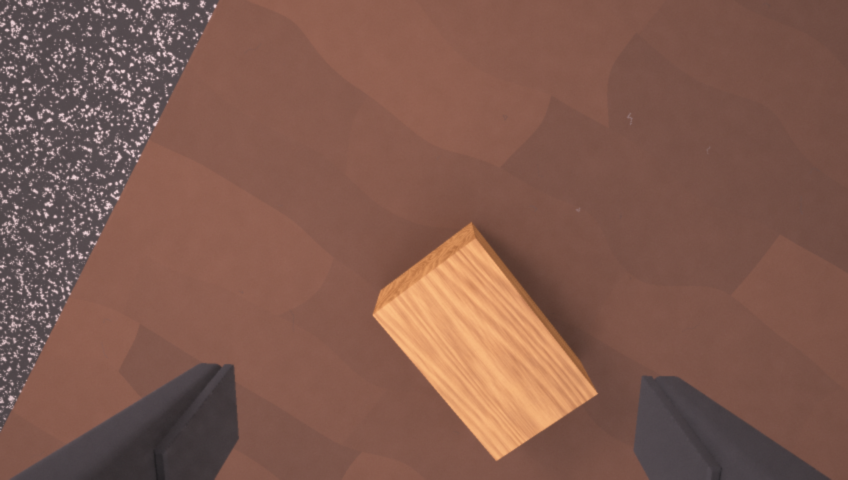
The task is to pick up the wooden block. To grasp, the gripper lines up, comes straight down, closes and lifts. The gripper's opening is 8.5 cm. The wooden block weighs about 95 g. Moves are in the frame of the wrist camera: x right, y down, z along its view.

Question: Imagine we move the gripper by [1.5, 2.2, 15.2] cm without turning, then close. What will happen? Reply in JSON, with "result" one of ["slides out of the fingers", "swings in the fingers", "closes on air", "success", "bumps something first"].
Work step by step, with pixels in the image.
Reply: Open fingertips: [371, 358] and [551, 363]
Their height above the table: 1.0 cm
Way in: a finger hits the wooden block at [566, 368].
Answer: {"result": "bumps something first"}
